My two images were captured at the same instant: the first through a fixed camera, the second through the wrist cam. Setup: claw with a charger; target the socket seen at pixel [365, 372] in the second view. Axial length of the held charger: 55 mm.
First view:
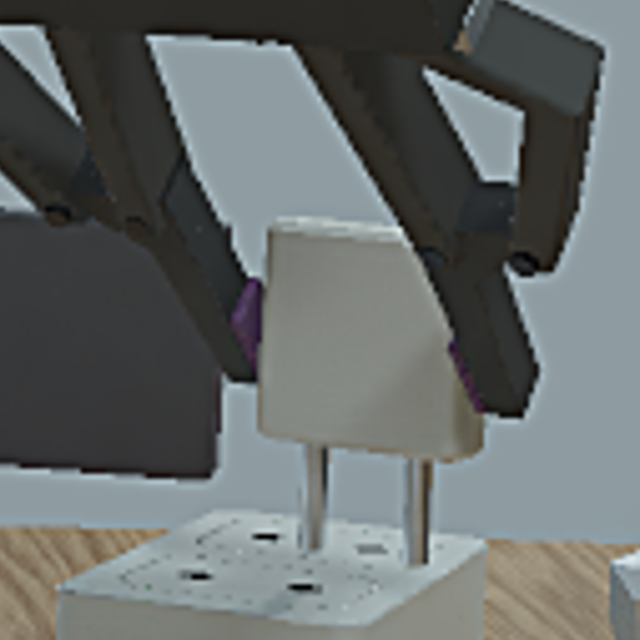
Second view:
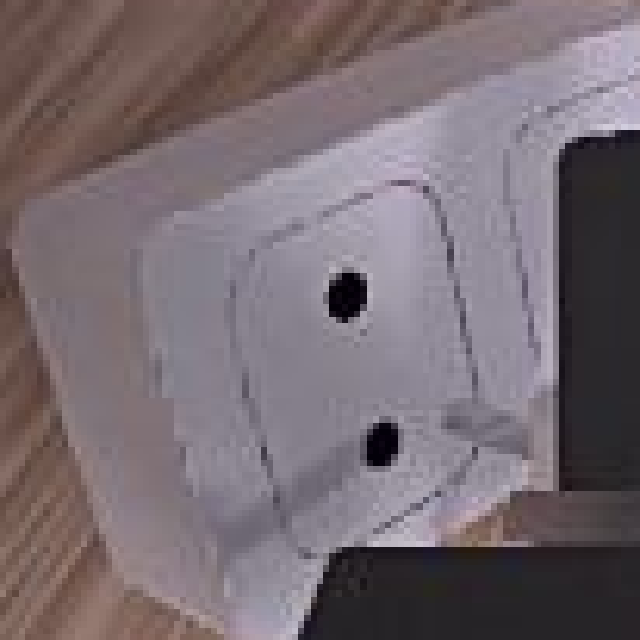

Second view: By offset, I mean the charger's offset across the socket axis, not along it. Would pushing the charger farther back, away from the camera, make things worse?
Yes

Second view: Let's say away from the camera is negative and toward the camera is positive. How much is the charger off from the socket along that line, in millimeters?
-15.4 mm

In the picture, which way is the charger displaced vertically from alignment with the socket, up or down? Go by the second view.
Down

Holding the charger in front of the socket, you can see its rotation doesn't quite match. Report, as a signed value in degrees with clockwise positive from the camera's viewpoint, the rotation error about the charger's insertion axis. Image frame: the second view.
+10 degrees
